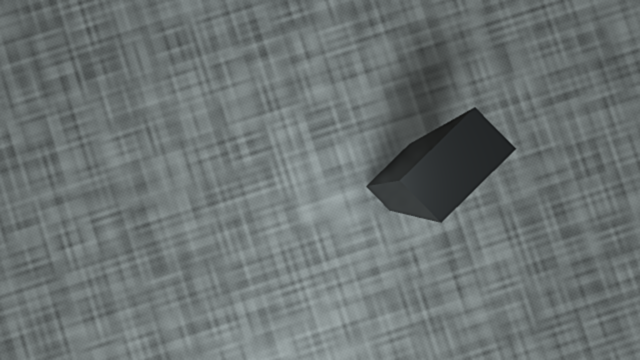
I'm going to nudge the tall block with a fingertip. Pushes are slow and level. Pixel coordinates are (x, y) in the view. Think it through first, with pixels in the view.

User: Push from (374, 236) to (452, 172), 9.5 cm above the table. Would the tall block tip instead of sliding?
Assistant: Center of mass: (420, 172)
The push is 9.5 cm up, and the edge of the base is 1.7 cm past the center of mass.
Tipping takes table friction over about 0.2, and most tables have more.
Answer: Yes.
